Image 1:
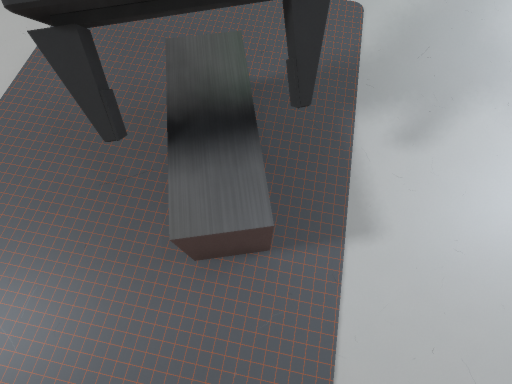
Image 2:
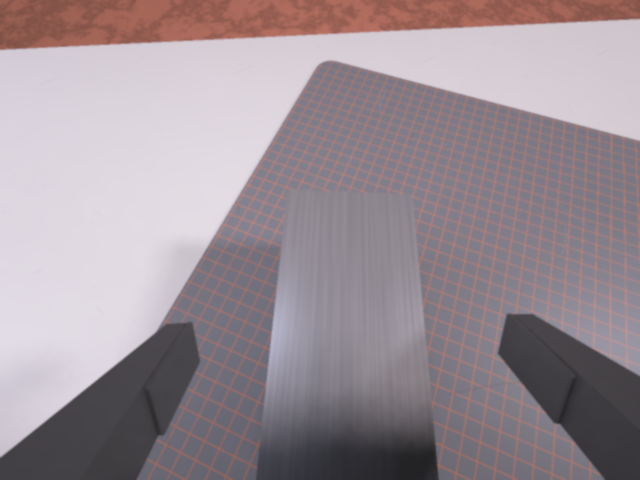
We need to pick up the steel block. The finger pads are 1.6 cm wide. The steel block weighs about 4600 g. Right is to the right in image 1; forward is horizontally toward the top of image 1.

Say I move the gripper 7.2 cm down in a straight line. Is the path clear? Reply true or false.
false
